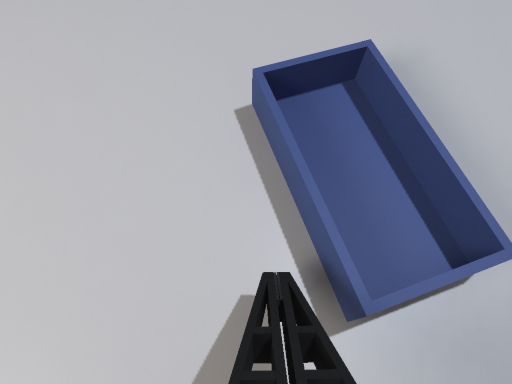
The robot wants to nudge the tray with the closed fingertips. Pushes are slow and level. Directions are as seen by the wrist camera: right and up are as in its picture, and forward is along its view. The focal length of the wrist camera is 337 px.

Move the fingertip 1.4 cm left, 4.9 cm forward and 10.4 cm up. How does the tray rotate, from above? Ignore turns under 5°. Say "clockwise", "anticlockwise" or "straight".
straight

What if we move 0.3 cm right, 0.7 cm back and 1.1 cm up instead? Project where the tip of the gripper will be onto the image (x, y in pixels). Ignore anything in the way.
[285, 257]
